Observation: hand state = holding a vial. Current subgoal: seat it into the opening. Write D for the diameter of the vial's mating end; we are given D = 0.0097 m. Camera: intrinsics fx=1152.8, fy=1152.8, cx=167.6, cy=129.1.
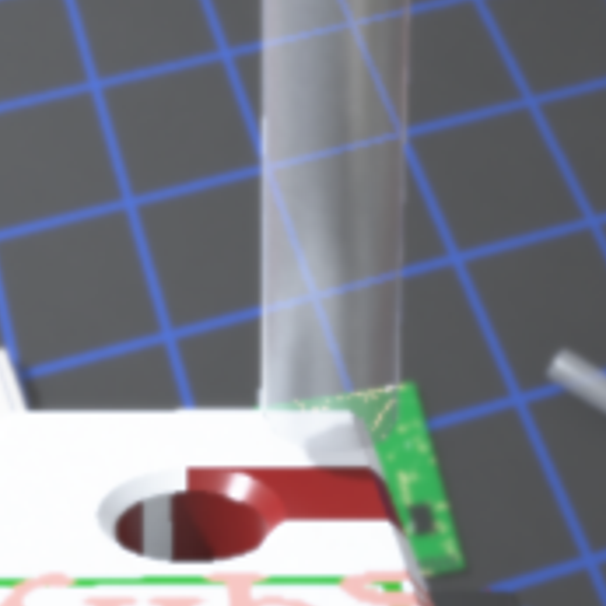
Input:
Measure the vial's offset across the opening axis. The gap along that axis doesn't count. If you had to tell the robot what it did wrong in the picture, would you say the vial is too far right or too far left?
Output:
I'd say it's too far right.
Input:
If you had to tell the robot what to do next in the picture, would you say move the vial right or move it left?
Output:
I'd say move it left.
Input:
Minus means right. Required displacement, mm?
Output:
9.4 mm
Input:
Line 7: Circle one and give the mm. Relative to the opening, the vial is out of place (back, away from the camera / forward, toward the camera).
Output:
Back, away from the camera, 8.9 mm
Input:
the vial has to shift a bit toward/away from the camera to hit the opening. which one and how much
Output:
toward, 8.9 mm
